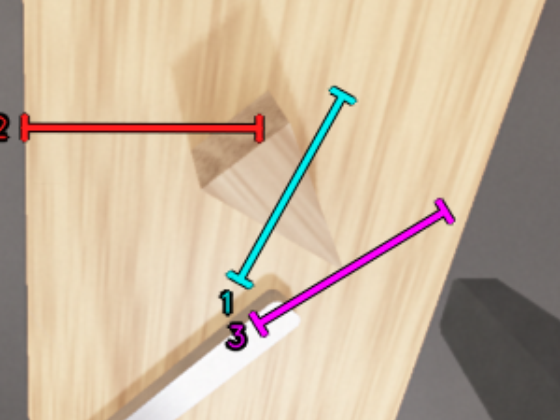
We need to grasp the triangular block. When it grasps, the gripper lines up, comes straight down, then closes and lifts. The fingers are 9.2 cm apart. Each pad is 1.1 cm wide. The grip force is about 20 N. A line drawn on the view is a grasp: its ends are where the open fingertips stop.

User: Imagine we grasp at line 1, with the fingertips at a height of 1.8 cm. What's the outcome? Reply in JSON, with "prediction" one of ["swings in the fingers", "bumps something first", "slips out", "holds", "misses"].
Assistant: {"prediction": "holds"}
